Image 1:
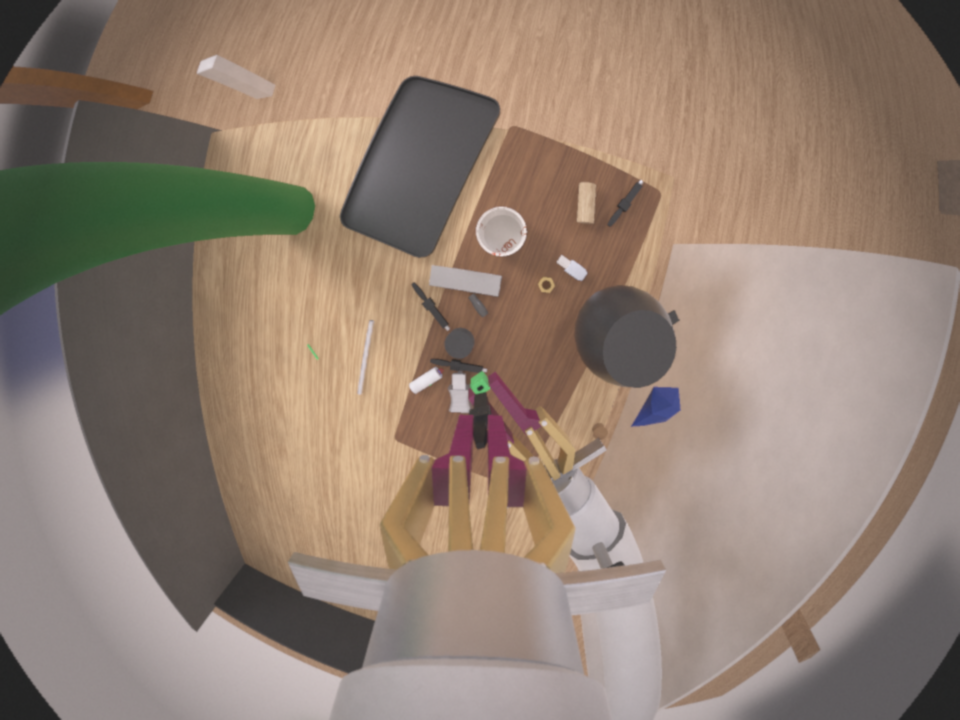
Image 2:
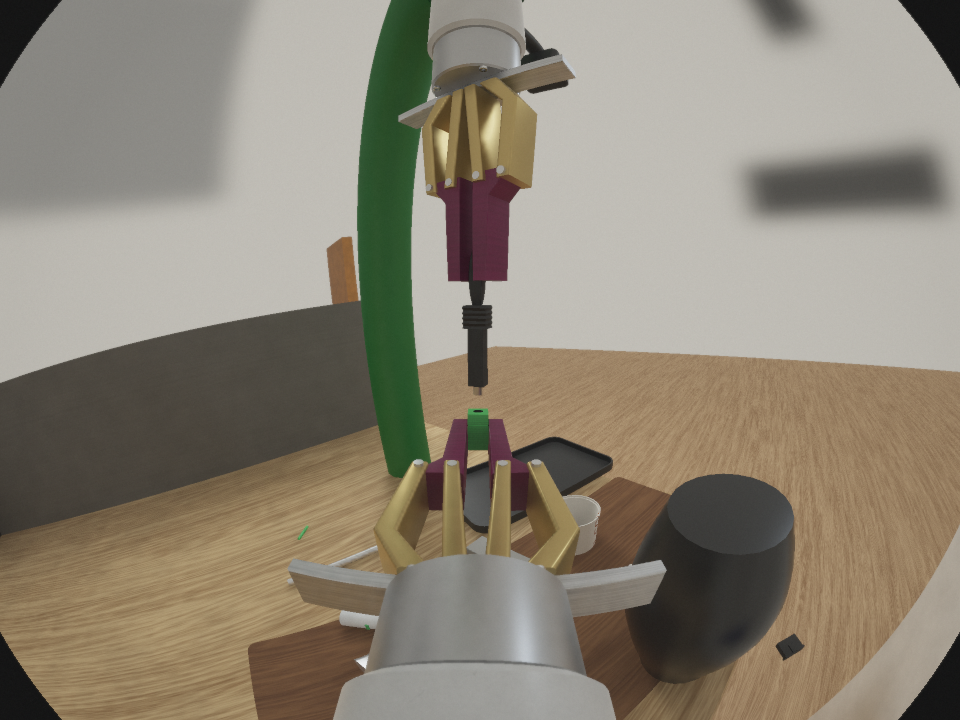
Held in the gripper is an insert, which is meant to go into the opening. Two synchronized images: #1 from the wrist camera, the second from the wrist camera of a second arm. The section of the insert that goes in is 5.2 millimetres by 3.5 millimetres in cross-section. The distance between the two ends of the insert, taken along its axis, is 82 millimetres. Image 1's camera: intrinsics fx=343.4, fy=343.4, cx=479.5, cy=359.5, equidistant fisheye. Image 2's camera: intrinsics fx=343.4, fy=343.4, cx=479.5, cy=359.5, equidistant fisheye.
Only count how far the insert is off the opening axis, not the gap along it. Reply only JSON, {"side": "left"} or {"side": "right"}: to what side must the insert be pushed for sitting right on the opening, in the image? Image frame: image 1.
{"side": "left"}
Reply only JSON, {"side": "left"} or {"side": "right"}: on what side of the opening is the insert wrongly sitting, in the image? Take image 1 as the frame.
{"side": "right"}
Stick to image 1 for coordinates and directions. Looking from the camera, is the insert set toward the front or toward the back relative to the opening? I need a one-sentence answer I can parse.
It is set toward the back.
